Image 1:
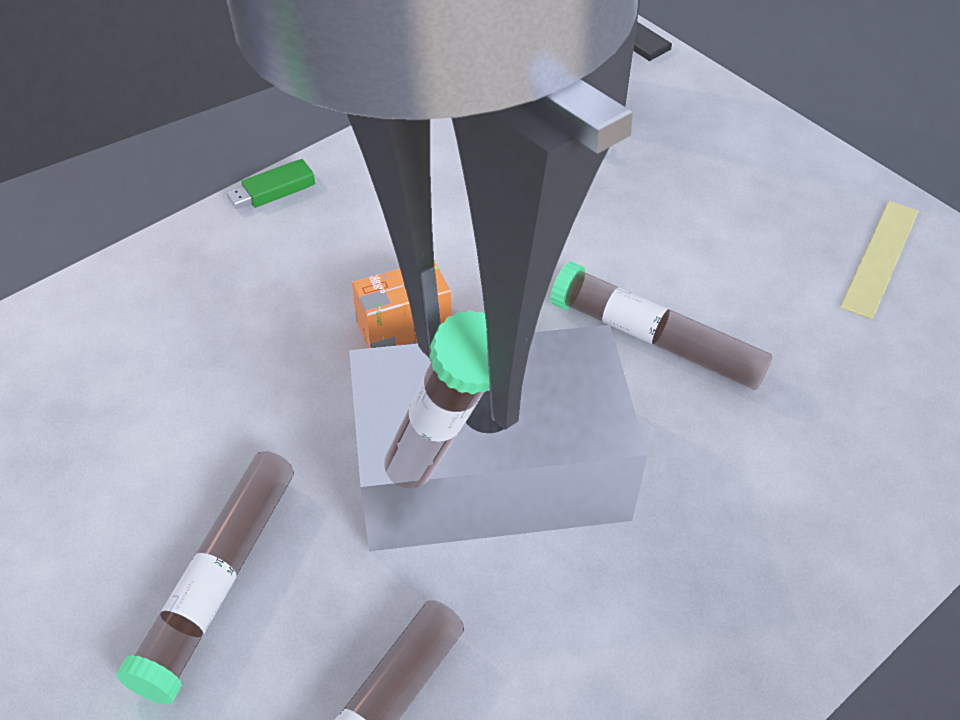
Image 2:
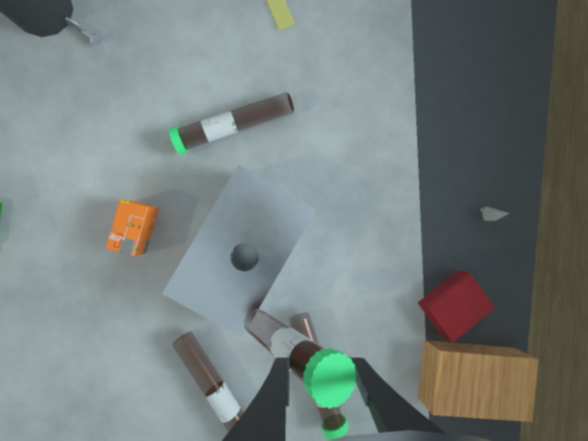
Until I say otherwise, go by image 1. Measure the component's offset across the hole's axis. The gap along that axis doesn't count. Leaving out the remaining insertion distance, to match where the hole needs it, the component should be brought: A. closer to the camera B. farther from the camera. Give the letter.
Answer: B
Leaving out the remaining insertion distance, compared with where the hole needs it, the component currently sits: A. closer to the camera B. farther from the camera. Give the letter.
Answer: A
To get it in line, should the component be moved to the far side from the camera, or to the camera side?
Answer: To the far side from the camera, 31.4 mm.
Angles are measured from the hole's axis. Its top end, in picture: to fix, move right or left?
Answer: left
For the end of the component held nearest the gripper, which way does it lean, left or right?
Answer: right
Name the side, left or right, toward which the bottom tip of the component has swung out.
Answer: left
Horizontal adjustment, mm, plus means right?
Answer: 29.0 mm
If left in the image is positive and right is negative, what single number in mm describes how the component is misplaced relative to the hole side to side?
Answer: +29.0 mm
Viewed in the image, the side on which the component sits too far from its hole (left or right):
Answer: Left
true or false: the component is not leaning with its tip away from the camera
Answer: false
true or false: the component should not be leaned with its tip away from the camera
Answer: true
